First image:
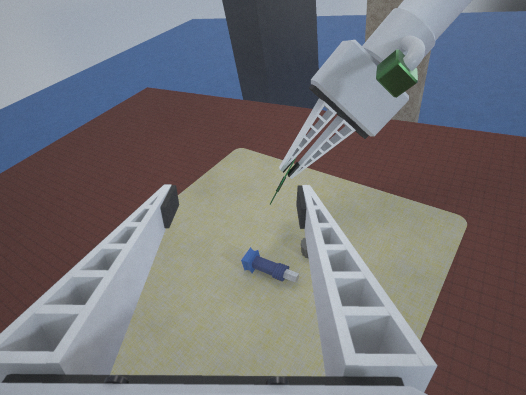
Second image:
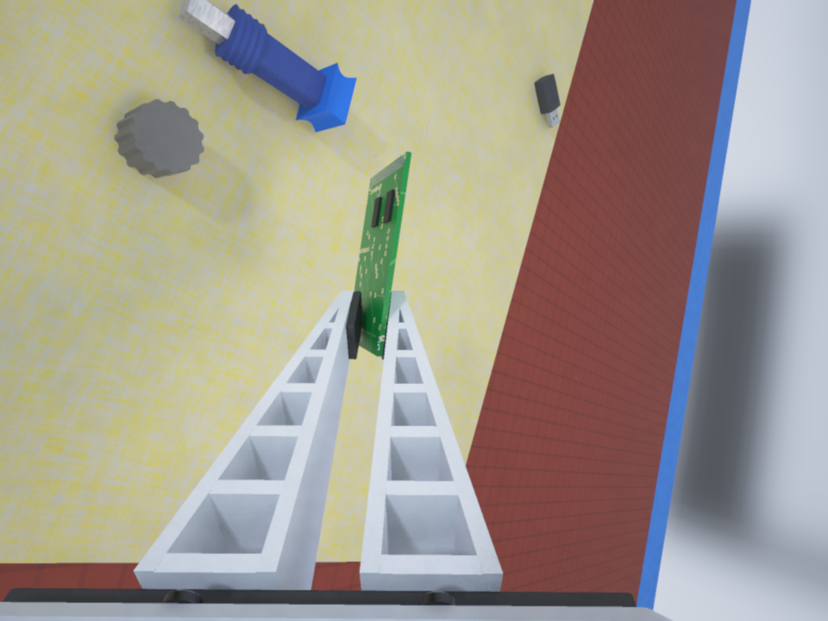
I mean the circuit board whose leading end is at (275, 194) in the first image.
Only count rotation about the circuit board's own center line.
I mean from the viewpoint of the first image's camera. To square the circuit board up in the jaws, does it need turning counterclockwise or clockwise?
clockwise

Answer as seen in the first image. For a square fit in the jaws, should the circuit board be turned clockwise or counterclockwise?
clockwise
